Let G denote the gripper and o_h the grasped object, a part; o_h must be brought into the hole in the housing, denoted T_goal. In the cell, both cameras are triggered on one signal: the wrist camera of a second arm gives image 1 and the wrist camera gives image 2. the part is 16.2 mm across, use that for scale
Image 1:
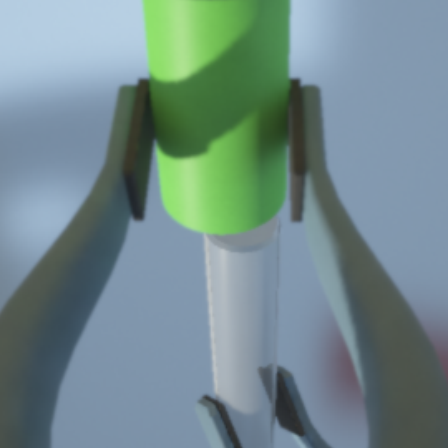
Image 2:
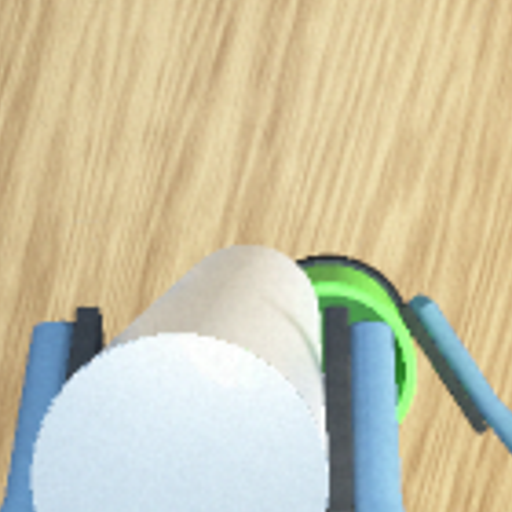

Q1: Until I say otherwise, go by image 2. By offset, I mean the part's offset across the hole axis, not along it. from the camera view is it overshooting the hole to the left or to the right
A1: to the left
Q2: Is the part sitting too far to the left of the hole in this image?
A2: Yes
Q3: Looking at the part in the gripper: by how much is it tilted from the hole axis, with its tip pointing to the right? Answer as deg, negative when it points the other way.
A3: -1
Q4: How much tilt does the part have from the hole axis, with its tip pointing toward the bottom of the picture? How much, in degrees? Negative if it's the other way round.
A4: -1
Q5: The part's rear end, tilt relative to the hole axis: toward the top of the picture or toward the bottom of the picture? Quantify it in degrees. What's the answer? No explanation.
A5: 1 deg down
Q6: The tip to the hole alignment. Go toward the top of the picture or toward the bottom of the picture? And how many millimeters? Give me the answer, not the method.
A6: 8.6 mm down
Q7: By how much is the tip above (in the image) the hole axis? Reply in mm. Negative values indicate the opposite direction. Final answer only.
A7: 8.6
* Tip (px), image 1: [242, 222]
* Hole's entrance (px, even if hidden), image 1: [224, 192]
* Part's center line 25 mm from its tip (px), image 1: [243, 300]
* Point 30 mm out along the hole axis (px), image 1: [229, 298]
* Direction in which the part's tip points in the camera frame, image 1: [0.01, -0.85, -0.53]
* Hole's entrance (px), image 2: [326, 372]
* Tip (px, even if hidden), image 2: [246, 315]
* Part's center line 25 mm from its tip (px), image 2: [237, 339]
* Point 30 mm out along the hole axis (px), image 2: [325, 404]
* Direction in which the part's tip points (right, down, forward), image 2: [-0.01, -0.12, 0.99]
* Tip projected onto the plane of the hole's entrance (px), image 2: [255, 303]
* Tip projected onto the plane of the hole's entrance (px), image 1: [240, 150]
